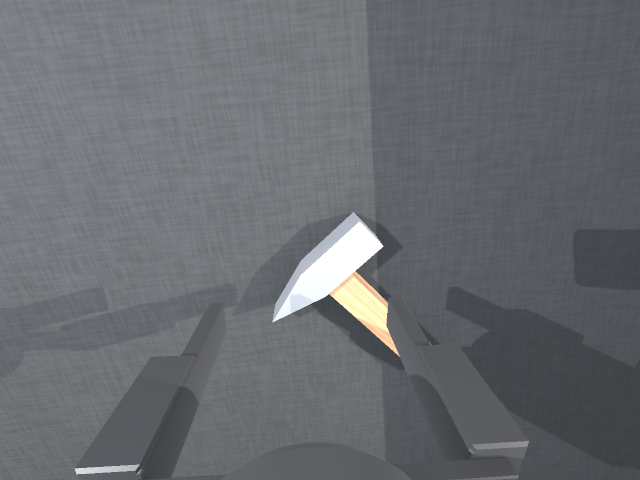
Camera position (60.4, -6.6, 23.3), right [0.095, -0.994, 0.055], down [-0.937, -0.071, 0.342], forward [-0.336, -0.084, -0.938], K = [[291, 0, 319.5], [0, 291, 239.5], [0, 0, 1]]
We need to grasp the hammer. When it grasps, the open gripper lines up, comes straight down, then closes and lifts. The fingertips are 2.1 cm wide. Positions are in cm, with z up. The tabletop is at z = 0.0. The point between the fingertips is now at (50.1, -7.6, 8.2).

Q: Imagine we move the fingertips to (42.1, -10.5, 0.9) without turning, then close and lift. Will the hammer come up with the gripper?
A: No

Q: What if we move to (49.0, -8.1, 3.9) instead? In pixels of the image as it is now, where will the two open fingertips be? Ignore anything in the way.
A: (246, 296) and (375, 292)

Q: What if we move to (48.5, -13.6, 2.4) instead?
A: (316, 296) and (433, 292)

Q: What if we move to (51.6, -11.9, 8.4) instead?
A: (298, 302) and (461, 296)

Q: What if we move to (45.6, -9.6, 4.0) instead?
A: (264, 336) and (386, 331)

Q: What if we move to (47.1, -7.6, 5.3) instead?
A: (236, 329) and (369, 324)

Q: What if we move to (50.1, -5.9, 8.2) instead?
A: (195, 315) and (358, 310)

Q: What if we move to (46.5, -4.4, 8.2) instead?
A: (174, 363) and (328, 356)
